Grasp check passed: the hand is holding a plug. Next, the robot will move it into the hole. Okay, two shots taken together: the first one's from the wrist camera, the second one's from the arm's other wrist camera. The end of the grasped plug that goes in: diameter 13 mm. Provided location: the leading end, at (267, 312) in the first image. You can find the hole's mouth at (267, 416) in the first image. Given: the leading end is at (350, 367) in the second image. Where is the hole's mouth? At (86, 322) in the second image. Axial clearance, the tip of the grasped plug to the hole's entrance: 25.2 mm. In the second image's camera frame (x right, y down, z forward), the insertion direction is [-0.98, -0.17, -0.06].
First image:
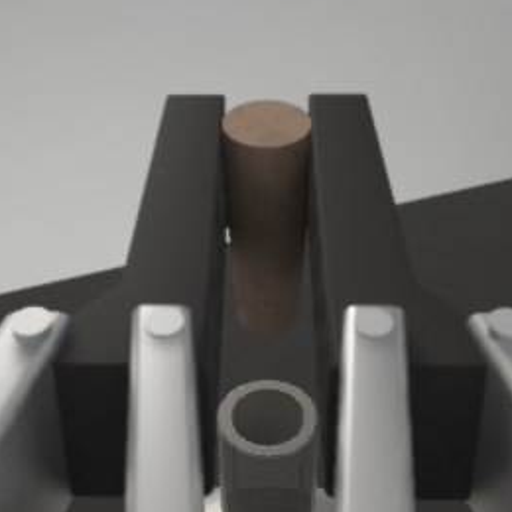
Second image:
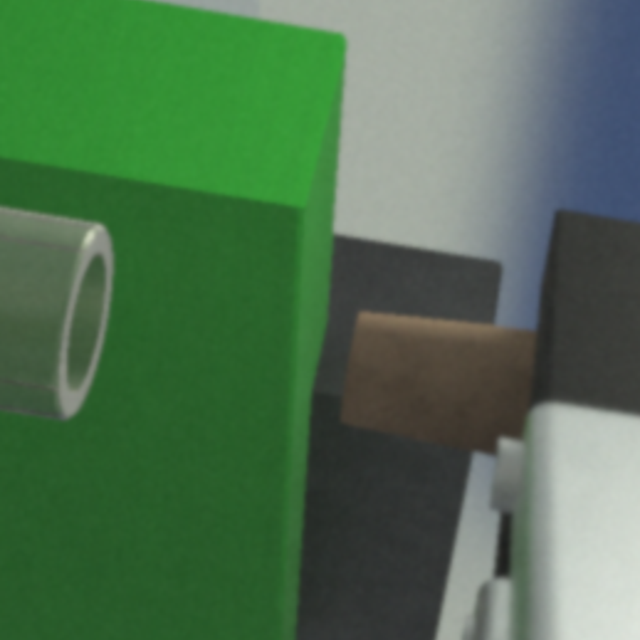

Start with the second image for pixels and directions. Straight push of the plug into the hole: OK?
Yes. It's lined up and straight, so guide it straight in.
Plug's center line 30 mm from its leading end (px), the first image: (266, 168)
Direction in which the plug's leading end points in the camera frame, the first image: [0.02, 0.87, 0.49]
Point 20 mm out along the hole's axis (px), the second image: (297, 356)
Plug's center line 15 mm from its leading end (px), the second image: (506, 392)
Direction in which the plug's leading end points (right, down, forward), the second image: [-0.98, -0.17, -0.06]
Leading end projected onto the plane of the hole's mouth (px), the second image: (86, 324)
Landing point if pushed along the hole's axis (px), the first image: (268, 416)

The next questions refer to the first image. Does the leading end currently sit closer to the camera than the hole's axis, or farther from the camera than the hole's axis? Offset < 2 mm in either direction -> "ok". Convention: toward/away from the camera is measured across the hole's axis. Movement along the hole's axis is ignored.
ok
